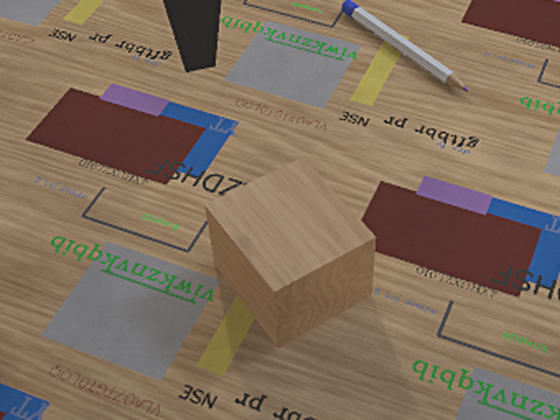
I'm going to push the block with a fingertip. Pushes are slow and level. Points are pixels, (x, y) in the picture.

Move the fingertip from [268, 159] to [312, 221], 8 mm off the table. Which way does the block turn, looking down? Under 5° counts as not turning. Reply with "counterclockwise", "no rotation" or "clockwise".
clockwise

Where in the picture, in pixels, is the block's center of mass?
[290, 251]

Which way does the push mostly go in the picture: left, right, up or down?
down
